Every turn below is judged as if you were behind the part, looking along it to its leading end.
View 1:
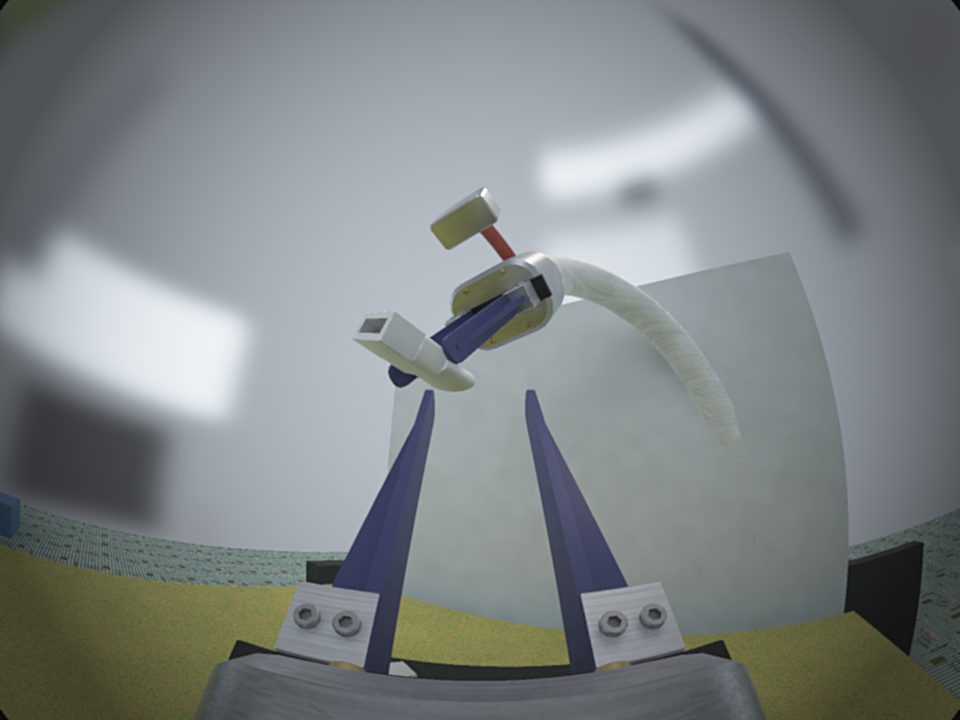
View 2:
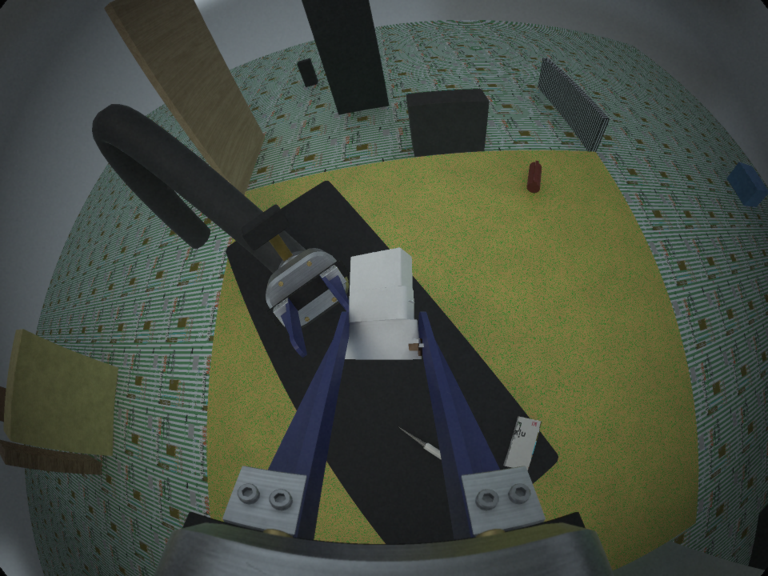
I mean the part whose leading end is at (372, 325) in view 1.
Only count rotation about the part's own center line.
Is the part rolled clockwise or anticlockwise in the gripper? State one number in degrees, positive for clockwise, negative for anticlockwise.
-28
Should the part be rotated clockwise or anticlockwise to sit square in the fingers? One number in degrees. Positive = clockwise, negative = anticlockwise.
28
